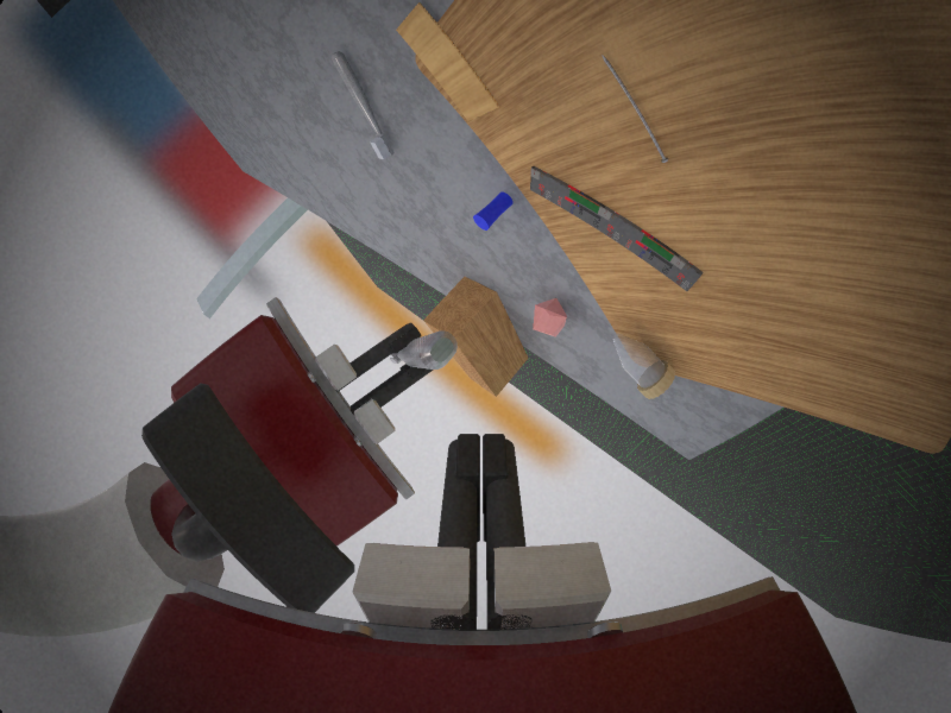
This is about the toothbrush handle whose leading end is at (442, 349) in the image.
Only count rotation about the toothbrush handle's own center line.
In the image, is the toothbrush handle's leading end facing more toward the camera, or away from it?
Toward
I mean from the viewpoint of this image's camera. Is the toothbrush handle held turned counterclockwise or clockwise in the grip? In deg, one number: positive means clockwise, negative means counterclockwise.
-14
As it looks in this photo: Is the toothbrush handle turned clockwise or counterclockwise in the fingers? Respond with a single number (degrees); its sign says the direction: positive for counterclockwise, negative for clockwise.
14
